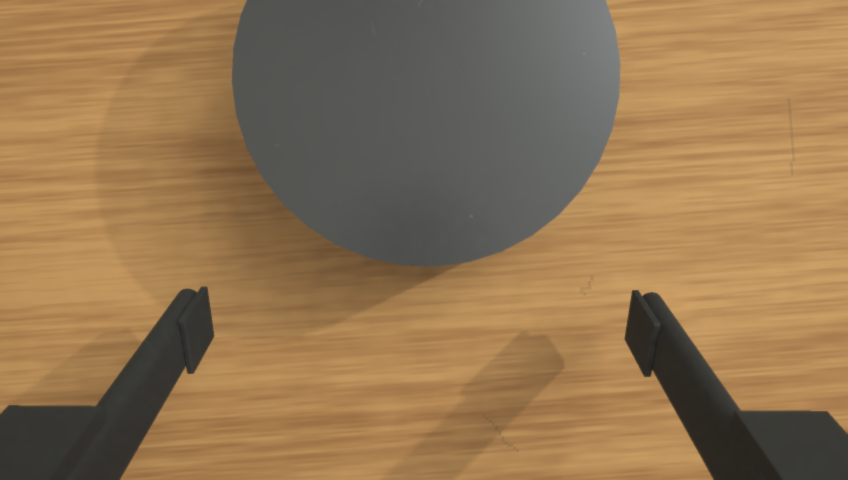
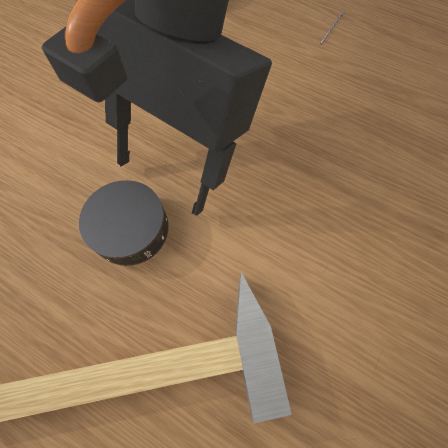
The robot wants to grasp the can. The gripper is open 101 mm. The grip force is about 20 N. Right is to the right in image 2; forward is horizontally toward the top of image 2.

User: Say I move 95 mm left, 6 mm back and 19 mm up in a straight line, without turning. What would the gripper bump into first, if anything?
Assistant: The can
